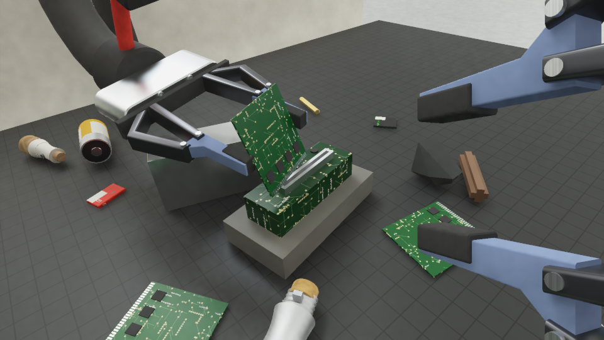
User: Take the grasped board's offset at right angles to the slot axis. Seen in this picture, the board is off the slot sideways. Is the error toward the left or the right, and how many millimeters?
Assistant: Toward the left, 14.3 mm

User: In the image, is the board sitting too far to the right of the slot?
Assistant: No

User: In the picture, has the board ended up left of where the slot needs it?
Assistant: Yes

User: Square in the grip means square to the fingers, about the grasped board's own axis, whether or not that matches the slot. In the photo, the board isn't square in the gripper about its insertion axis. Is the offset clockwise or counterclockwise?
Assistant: Counterclockwise

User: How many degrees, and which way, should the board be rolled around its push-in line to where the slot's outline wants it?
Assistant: 11.3° clockwise.

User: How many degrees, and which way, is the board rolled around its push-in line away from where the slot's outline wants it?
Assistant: 11.3° counterclockwise.

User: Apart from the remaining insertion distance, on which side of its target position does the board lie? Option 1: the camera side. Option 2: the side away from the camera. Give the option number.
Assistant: 1

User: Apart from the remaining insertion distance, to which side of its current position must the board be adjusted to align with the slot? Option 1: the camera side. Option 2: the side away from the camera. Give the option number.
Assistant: 2

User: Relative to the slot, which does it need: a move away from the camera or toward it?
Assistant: away

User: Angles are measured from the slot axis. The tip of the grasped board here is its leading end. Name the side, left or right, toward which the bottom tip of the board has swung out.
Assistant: right

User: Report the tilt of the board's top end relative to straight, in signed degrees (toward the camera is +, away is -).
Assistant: -7.4°
